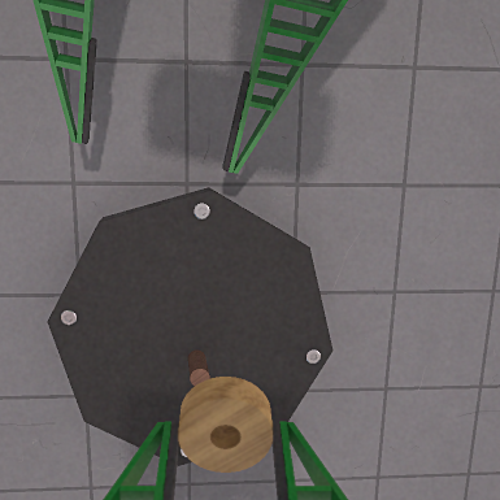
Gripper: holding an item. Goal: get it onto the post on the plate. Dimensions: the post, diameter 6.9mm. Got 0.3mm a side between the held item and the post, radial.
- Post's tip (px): (200, 378)
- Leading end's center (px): (225, 413)
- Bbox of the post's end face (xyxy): [190, 368, 209, 387]
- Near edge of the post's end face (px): (198, 369)
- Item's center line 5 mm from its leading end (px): (225, 425)
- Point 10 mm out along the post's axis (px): (201, 388)
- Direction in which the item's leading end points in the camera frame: [0.00, -0.53, 0.85]
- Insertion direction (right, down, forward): [-0.09, -0.30, 0.95]
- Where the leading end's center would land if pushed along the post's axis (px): (208, 343)
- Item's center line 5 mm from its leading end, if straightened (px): (227, 420)
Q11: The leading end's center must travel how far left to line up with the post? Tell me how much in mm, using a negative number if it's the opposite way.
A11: 5.3
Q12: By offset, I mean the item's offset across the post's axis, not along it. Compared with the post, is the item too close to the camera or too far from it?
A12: Too close
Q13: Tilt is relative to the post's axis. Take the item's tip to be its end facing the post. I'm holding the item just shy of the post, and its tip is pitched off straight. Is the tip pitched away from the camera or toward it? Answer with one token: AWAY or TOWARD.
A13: TOWARD
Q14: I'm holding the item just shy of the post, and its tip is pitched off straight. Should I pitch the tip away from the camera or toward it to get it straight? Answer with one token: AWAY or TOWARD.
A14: AWAY
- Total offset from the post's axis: 13.0 mm
